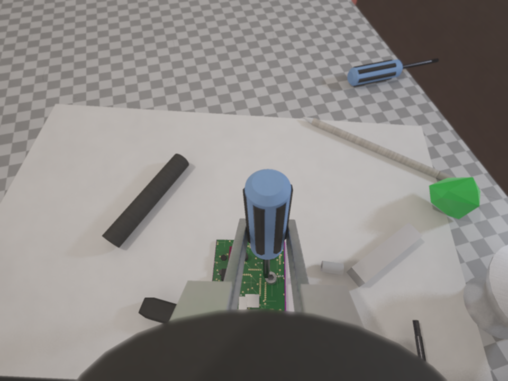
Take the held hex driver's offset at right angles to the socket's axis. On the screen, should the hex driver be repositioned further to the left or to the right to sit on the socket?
It should be repositioned further to the right.
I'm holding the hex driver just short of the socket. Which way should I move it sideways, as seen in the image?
Right.
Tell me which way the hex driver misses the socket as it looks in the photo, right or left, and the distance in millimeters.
Left, 3.0 millimeters
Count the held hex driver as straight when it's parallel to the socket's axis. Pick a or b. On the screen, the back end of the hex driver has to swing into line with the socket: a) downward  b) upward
a
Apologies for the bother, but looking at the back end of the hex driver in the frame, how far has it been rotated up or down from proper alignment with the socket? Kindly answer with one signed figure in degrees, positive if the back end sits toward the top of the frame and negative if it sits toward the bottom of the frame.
+5°
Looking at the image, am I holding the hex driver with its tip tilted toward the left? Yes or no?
Yes
